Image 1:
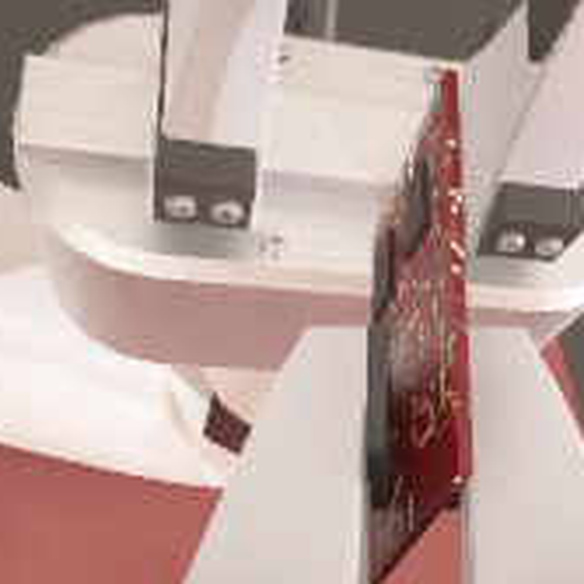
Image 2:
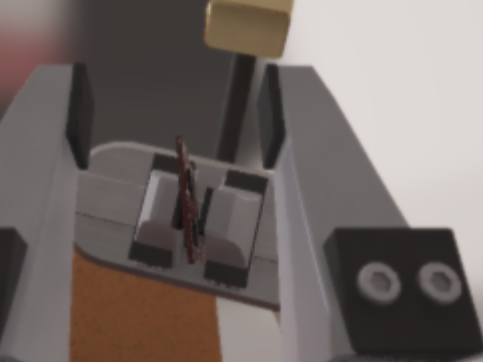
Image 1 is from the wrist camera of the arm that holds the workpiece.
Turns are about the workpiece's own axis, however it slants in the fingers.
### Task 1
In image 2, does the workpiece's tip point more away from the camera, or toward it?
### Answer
toward

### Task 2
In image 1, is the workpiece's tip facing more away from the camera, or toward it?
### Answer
away

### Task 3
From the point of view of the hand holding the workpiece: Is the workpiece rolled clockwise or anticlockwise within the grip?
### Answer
clockwise
